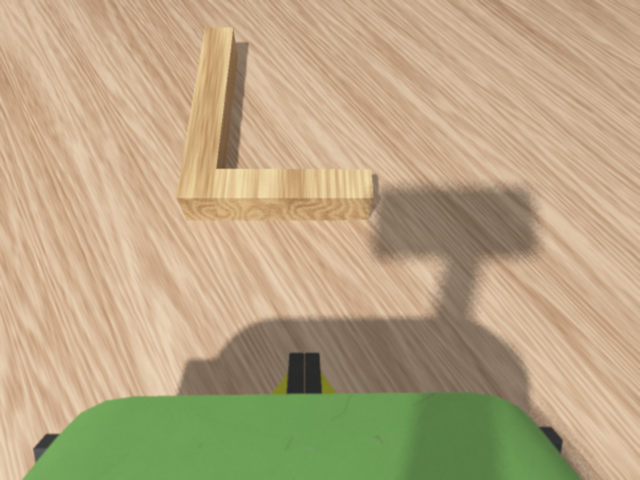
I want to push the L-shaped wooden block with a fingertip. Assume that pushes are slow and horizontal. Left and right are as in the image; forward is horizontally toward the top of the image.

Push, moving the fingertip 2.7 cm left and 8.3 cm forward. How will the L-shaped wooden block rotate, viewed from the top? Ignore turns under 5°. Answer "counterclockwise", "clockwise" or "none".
none

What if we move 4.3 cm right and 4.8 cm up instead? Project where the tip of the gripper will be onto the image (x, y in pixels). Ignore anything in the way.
(460, 323)
